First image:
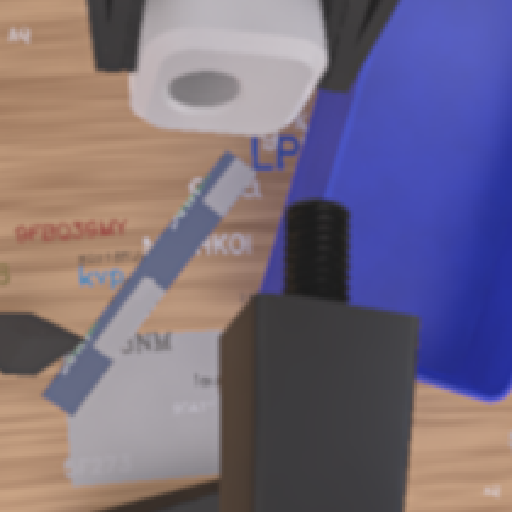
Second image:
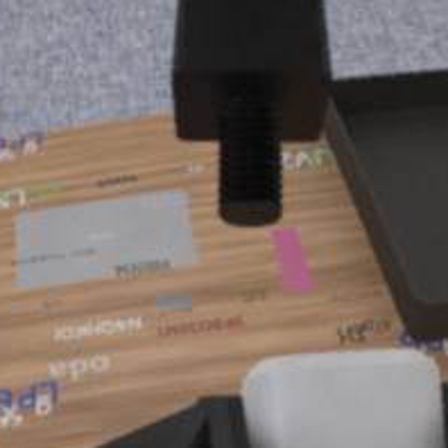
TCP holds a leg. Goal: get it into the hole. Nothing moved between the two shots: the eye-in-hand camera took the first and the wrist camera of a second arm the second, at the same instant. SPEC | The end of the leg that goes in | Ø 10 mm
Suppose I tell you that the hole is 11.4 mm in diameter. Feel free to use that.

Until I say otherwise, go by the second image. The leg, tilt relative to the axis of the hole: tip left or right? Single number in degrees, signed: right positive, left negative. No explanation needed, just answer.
-4

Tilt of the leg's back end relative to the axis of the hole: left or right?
Right

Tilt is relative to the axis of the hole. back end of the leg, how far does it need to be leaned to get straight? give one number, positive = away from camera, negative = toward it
-4°

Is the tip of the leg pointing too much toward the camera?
Yes

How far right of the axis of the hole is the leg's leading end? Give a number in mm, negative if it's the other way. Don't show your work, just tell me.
-13.9

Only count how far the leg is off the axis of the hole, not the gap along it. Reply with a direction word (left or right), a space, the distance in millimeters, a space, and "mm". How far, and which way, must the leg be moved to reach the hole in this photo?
right 13.9 mm

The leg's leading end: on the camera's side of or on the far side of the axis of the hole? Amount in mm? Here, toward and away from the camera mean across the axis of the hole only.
7.2 mm to the camera's side
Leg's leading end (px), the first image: [317, 210]
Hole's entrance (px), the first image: [204, 93]
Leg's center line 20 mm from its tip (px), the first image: [315, 339]
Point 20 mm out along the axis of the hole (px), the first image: [211, 205]
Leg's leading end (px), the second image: [250, 216]
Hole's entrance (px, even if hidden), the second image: [356, 365]
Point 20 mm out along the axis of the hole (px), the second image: [344, 238]
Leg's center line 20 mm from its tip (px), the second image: [249, 99]
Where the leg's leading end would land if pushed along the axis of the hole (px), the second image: [262, 364]
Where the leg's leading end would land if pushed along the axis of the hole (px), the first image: [305, 83]

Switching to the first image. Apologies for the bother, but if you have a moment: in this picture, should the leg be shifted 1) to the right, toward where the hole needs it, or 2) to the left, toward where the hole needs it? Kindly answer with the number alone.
2

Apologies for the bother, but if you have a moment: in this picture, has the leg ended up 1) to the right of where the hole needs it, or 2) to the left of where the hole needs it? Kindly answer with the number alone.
1

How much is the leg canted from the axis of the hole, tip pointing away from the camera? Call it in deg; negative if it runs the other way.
-2

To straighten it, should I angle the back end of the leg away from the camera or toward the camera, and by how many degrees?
Toward the camera, 2 degrees
